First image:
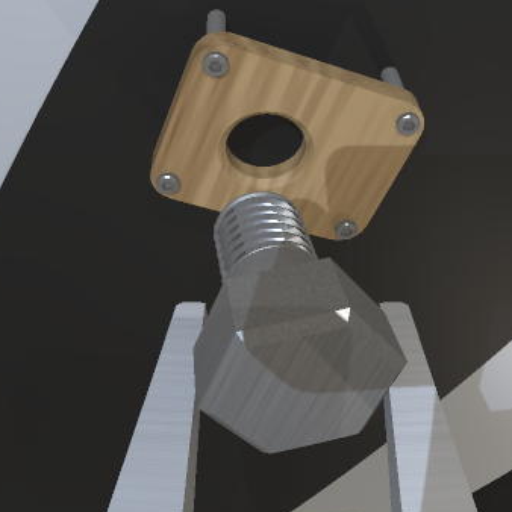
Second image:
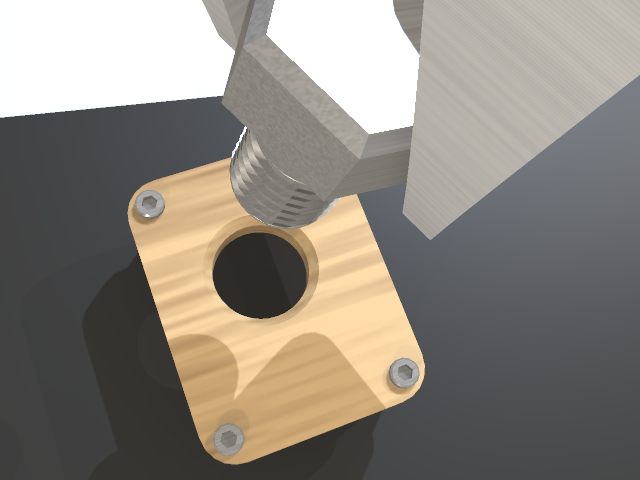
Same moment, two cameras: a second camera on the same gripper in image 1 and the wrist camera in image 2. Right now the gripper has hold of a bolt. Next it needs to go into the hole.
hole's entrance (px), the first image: [266, 151]
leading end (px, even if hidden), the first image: [258, 227]
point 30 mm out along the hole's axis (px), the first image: [272, 228]
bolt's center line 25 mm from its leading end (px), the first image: [278, 298]
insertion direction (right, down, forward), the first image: [-0.08, -0.50, 0.86]
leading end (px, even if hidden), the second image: [282, 178]
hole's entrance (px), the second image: [261, 268]
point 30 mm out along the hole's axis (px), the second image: [268, 225]
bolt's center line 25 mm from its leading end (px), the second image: [324, 116]
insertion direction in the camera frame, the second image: [-0.11, 0.29, 0.95]
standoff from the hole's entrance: 36 mm
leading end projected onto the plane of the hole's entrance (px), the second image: [271, 239]
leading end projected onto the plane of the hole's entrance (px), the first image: [252, 133]
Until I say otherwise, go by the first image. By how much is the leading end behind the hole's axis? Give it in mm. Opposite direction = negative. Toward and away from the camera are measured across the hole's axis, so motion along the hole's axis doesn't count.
-6
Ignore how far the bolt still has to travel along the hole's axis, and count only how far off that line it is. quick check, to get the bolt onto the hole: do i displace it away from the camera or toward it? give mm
away from the camera, 6 mm
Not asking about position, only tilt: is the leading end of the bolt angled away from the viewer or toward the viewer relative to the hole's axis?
away
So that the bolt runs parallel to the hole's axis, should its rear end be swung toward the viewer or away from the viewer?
away
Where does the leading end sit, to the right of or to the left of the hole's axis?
left
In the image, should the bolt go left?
No
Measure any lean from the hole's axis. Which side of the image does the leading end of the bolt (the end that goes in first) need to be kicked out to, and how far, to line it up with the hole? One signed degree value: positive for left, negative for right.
-7°
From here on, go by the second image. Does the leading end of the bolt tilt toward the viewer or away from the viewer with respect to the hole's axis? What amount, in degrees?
2° toward
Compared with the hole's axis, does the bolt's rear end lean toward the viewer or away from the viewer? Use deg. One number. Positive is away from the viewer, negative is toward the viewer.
2
